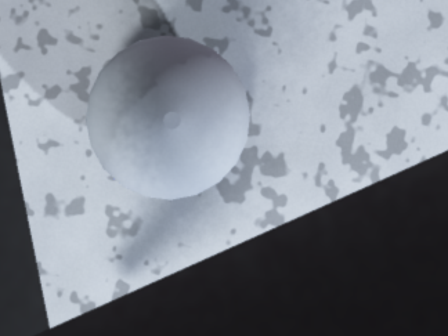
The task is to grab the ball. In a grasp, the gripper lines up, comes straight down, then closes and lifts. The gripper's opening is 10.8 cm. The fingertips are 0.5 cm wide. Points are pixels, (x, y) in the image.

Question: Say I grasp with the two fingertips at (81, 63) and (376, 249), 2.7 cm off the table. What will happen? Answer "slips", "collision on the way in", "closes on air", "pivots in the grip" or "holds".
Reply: holds
